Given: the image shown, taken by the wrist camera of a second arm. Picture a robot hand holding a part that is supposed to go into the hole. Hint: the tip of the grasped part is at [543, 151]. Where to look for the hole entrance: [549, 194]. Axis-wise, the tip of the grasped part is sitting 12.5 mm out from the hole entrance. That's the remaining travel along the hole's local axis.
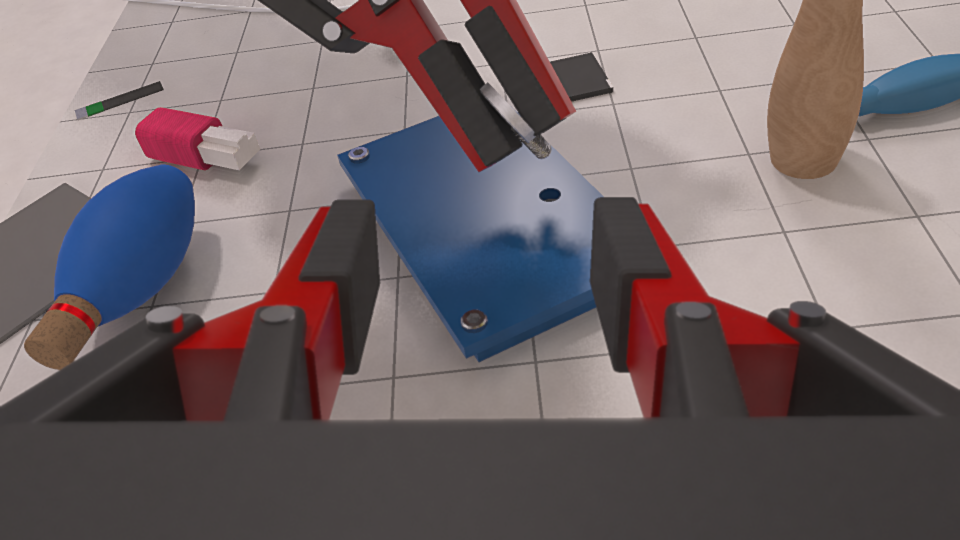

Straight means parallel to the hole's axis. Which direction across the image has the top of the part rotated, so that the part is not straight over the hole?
Left

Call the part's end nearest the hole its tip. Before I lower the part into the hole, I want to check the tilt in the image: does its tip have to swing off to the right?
No

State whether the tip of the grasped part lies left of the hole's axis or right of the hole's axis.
Left

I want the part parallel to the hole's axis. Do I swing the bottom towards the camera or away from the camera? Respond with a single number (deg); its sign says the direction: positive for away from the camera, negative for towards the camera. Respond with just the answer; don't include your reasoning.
-20

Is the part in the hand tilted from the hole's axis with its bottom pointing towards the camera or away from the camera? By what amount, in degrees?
Away, 20°

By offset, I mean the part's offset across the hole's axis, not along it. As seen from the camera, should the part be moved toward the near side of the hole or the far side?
near
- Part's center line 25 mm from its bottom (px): [499, 103]
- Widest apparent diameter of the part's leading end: 18 px
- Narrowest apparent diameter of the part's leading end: 14 px
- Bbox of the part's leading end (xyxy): [535, 143, 551, 159]
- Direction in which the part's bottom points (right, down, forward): [0.50, 0.36, 0.79]
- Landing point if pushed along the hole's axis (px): [546, 187]
